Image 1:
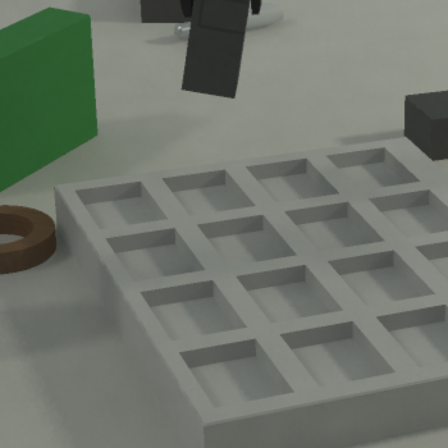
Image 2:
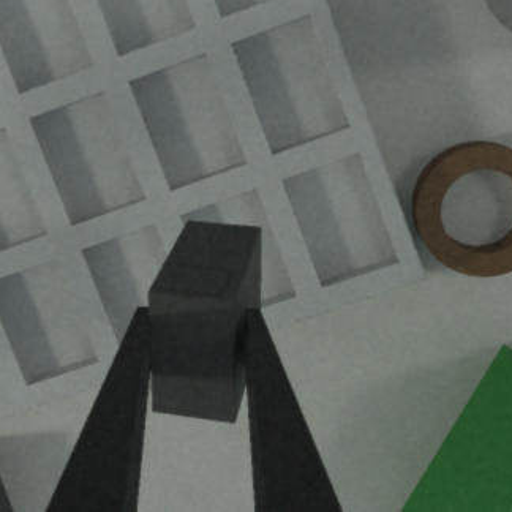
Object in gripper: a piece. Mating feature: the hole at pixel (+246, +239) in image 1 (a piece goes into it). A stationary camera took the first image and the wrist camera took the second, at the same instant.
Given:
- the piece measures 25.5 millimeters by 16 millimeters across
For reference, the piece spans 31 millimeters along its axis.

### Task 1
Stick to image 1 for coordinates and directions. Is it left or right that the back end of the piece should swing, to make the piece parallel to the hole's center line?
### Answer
left

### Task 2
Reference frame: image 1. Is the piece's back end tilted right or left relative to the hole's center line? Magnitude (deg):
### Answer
10° right

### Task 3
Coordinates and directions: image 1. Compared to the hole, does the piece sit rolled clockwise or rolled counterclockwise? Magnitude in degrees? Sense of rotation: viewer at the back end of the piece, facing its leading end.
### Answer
21° clockwise

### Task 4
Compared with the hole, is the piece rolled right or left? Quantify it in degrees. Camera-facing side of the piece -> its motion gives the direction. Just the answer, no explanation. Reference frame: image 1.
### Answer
21° left

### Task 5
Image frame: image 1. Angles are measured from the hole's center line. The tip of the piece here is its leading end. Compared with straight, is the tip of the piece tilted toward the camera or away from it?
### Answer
The tip is tilted 9° toward the camera.

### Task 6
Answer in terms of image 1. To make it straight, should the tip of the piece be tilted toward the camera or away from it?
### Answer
The tip should be tilted 9° away from the camera.

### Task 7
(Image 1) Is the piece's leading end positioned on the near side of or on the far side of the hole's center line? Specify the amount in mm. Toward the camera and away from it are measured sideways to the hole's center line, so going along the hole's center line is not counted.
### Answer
27.9 mm to the far side

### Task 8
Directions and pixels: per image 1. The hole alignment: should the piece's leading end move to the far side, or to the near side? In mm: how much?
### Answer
27.9 mm to the near side
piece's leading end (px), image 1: [210, 86]
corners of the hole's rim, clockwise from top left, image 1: [196, 224], [263, 214], [297, 255], [228, 266]
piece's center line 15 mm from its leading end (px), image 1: [217, 38]
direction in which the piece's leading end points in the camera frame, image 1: [-0.19, 0.94, 0.29]
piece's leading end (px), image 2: [224, 276]
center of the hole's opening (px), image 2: [187, 122]
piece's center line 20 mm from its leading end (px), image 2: [204, 326]
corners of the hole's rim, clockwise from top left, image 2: [128, 81], [205, 52], [247, 163], [170, 191]
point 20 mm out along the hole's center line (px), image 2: [181, 136]
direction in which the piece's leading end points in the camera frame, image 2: [0.23, -0.27, 0.93]
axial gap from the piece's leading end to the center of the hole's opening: 38.9 mm
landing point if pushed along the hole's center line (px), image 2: [229, 225]
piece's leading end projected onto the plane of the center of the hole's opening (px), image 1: [214, 202]
